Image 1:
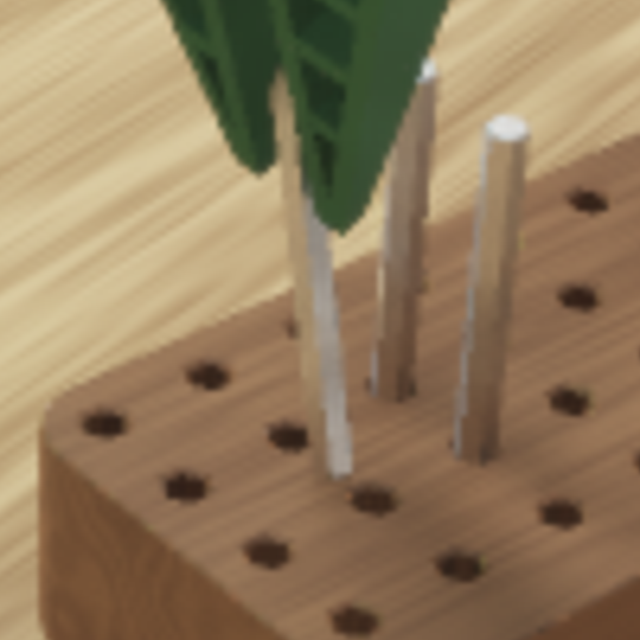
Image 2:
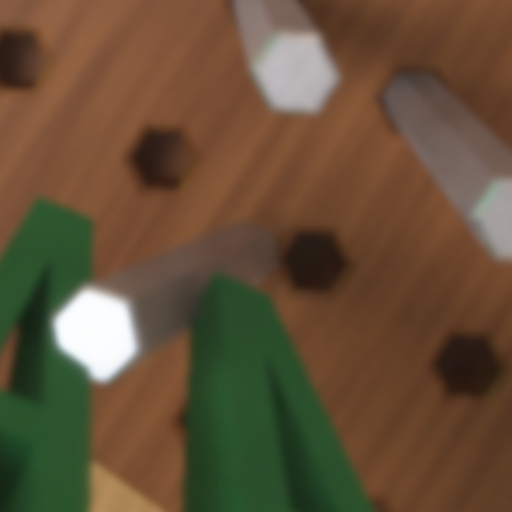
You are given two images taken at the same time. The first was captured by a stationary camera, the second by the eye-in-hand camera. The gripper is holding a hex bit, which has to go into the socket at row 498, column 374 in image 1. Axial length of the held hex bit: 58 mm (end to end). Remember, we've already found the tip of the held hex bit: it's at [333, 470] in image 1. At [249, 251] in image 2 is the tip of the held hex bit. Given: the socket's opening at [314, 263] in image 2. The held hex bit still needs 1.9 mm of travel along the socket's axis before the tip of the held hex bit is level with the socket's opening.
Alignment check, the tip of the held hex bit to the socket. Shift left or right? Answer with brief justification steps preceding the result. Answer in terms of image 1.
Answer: Tip at [333, 470], socket at [374, 498]
Gap along the axis ≈ 1.9 mm
Pushed straight in, it lands at [332, 481]
Its miss has a component of 43.2 px left
Scale that way ≈ 7.58 px/mm
Offset = 43.2 / 7.58 = 5.7 mm
So: Right

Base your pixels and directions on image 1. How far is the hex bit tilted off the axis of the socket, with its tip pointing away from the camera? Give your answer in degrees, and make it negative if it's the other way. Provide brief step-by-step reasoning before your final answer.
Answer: If it were straight, the hex bit would be seen about 52° from end-on
It's seen about 63° from end-on
Its rear end leans 63 - 52 = 11° away from the camera, so its tip points toward the camera
So: -11

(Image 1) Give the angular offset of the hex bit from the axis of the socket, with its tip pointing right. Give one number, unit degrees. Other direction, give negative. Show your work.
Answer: Tip at [333, 470]
30 mm back along its center line: [311, 263]
If it were straight, that would be at [346, 284]
The difference has a component of 36.7 px left
At about 7.87 px/mm, that's 36.7 / 7.87 = 4.7 mm
Its rear end leans asin(4.7 / 30) = 9° that way, so its tip points right
So: 9

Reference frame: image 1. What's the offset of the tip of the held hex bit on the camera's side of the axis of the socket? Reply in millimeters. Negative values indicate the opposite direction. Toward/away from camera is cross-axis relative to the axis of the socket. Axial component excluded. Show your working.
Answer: Image 1: tip at [333, 470], socket at [374, 498]
Image 2: tip at [249, 251], socket at [314, 263]
Let g be the gap along the axis, d the offset away from image 1's camera, and s the offset to the right in image 1
s ≈ -5.7 mm
In image 1 it looks 3.2 mm out along the axis: 0.78 g + 0.62 d = 3.2
In image 2 it looks -2.5 mm out along the axis: 0.24 g - 0.97 d + 0.04 s = -2.5
Solving: g = 1.9 mm, d = 2.8 mm
So: -2.8

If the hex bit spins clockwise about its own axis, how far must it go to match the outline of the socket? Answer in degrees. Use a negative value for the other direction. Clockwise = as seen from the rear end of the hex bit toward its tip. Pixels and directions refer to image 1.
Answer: -12
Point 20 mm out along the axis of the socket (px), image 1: [384, 376]
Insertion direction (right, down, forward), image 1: [-0.08, 0.76, 0.64]
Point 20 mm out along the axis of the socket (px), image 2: [331, 323]
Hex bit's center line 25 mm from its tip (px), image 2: [198, 279]
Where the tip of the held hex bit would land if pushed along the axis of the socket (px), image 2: [248, 246]

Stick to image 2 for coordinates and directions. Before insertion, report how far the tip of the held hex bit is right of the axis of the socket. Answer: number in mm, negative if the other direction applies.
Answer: -6.2

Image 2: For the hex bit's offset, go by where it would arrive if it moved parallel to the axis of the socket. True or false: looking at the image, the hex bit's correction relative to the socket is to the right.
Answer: True

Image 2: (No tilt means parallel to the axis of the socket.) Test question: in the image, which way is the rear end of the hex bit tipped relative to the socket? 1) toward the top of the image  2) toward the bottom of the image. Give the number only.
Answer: 1

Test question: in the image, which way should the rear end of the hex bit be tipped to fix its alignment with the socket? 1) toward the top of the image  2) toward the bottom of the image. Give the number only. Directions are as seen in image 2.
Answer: 2
